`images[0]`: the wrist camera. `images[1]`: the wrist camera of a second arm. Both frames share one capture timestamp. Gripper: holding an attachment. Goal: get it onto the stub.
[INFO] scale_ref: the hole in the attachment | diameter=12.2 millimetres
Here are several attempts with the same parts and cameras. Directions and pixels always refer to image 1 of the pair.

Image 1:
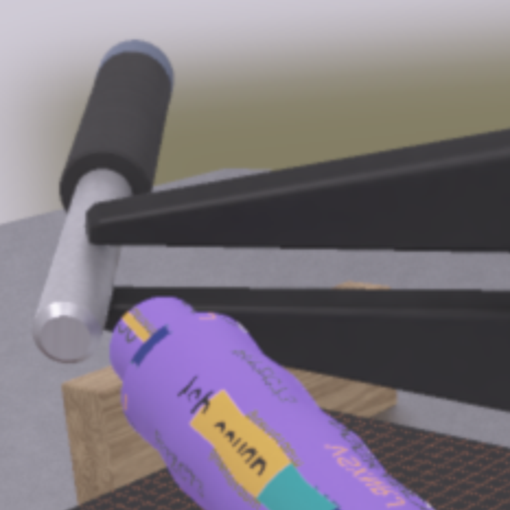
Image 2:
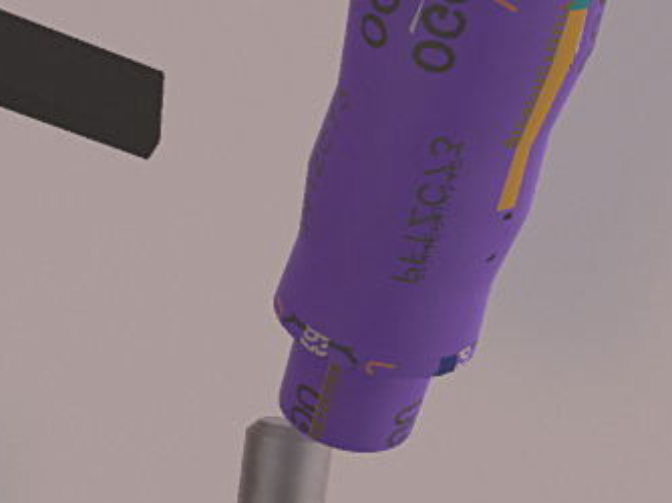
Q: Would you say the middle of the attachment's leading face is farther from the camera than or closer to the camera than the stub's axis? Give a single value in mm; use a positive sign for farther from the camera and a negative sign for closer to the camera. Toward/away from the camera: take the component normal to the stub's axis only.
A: -4.8
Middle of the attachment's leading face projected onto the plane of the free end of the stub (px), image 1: [156, 330]

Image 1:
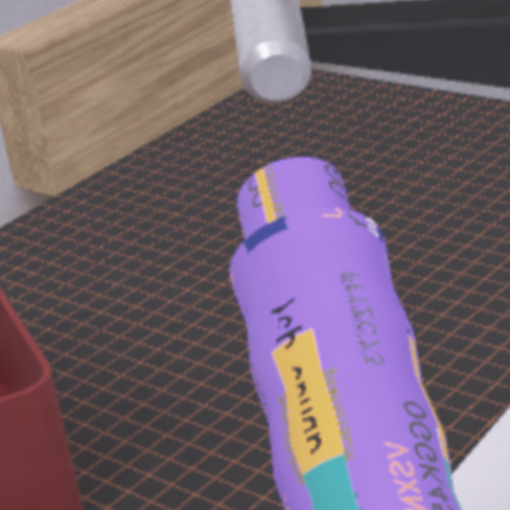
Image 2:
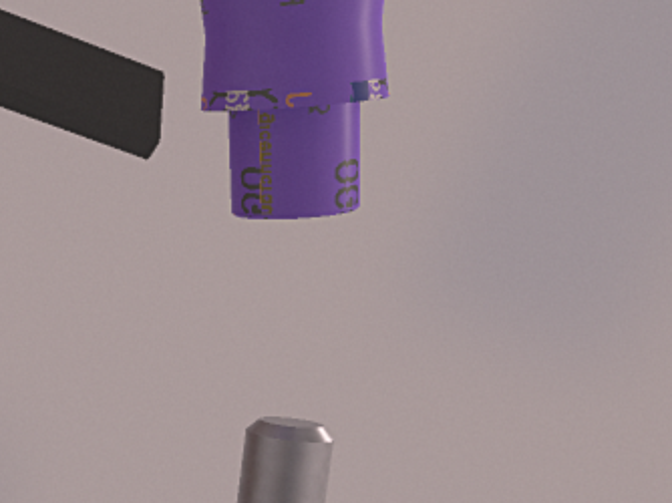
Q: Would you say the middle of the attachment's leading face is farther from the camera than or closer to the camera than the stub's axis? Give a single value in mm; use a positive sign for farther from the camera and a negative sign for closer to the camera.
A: +2.8
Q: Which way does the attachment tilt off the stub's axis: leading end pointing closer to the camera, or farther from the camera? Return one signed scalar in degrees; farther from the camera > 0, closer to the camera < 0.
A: -11
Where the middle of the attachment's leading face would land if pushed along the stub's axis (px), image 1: [274, 93]
